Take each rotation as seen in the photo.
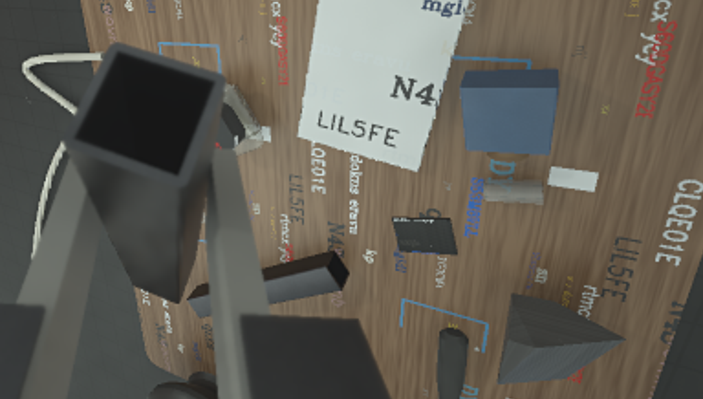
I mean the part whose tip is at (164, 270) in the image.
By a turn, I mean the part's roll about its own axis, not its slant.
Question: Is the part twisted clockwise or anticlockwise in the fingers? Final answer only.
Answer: Clockwise
